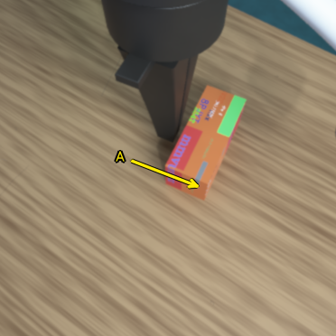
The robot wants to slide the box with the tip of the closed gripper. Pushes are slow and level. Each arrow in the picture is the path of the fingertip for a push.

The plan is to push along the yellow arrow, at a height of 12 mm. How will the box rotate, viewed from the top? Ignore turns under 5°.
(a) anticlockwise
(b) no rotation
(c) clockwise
a
